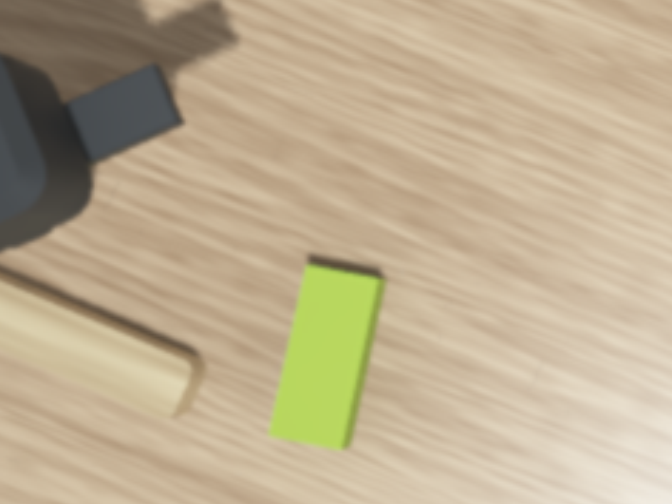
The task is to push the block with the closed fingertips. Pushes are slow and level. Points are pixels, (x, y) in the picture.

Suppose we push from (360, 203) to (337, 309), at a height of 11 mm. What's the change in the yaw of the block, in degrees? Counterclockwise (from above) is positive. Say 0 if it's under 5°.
0
